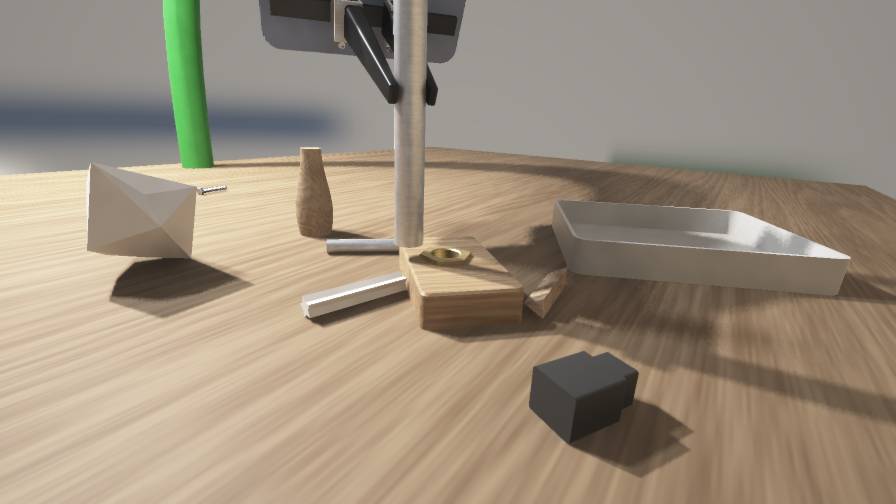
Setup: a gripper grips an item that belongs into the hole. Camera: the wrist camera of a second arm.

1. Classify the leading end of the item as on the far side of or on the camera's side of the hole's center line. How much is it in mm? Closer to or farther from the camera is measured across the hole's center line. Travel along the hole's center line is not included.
1.9 mm to the camera's side
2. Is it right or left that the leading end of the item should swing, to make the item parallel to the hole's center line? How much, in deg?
0°
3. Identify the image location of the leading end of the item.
(408,243)
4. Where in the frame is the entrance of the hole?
(445,252)
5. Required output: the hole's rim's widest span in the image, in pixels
28
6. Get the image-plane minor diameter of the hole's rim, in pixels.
9
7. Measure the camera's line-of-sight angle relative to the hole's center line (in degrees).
72
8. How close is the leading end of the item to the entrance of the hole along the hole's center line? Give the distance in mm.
5.7 mm
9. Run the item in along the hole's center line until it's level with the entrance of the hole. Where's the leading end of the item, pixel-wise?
(408,253)
